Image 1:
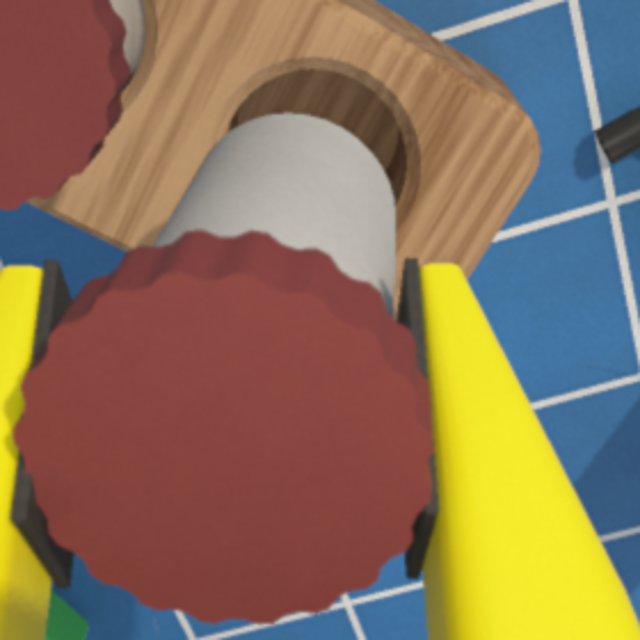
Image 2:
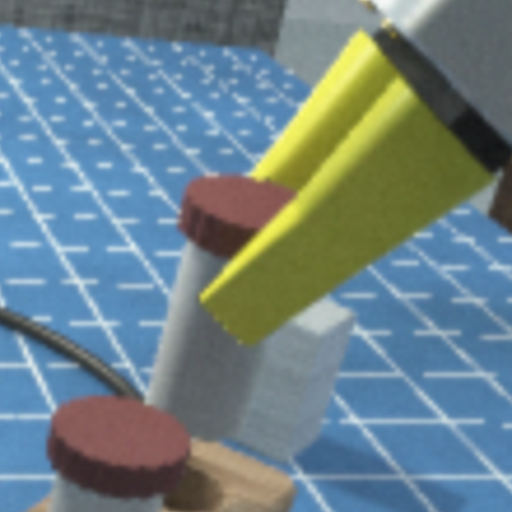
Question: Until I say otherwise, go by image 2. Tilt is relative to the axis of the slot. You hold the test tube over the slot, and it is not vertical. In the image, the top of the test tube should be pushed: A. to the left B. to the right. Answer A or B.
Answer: A

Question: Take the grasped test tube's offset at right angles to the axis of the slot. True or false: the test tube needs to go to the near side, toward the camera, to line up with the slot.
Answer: False

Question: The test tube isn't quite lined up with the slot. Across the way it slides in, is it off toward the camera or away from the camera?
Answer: toward

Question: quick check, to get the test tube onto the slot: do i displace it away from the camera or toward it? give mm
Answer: away from the camera, 2.1 mm

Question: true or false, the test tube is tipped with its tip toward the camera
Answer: false

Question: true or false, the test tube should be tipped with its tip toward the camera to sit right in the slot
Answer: true

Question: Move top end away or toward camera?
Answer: away
